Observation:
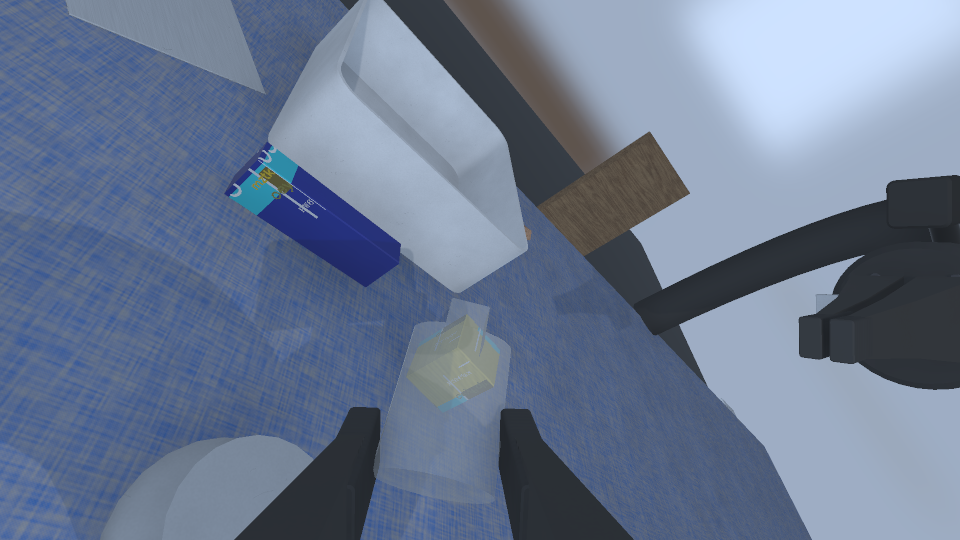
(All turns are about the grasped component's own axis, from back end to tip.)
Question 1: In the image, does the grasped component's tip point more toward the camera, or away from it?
Away
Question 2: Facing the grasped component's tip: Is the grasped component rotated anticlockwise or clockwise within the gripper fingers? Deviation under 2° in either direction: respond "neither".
Anticlockwise
